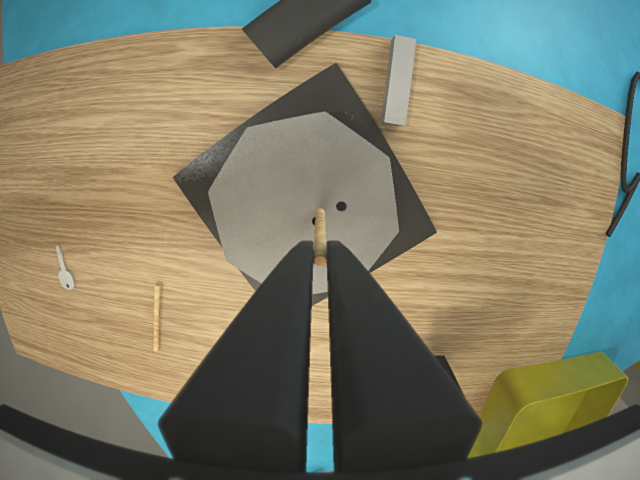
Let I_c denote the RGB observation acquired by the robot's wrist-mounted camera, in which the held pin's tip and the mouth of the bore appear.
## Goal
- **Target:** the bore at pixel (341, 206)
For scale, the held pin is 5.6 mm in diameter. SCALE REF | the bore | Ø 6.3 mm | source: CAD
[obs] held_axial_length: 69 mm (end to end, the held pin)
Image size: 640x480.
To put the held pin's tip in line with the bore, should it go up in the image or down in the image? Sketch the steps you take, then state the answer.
Leading end at [320, 212], bore at [341, 206]
Gap along the axis ≈ 0.3 mm
Pushed straight in, it lands at [320, 212]
Its miss has a component of 5.8 px down in the image
Scale that way ≈ 1.62 px/mm
Offset = 5.8 / 1.62 = 3.6 mm
Answer: Up
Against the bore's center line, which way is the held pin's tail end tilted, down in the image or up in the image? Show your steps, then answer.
Leading end at [320, 212]
50 mm back along its center line: [320, 244]
If it were straight, that would be at [320, 238]
The difference has a component of 6.0 px down in the image
At about 2.08 px/mm, that's 6.0 / 2.08 = 2.9 mm
Its tail end leans asin(2.9 / 50) = 3° that way, so its leading end points up in the image
Answer: Down
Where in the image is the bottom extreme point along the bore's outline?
[341, 211]
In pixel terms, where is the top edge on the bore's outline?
[341, 201]
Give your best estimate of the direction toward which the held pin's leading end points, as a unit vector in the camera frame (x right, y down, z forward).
[0.00, -0.37, 0.93]
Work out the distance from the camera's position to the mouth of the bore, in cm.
20.0 cm
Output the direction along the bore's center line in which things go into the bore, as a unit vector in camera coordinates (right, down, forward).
[0.00, -0.31, 0.95]
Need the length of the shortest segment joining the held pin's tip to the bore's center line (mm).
13.1
